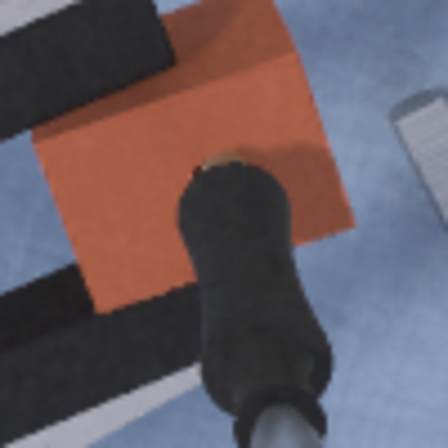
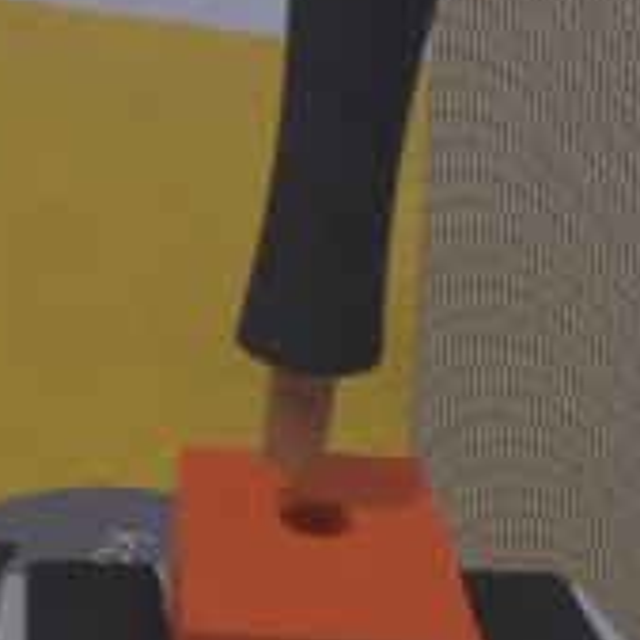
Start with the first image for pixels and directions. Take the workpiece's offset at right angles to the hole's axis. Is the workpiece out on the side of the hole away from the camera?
No
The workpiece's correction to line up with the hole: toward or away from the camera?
Away
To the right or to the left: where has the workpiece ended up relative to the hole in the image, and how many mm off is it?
To the right, 0.7 mm
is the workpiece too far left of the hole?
no
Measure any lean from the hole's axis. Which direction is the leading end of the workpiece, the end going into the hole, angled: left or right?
right
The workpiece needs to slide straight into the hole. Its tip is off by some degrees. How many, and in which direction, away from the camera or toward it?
3 degrees, toward the camera.
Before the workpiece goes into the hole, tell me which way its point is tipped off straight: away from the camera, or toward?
Toward
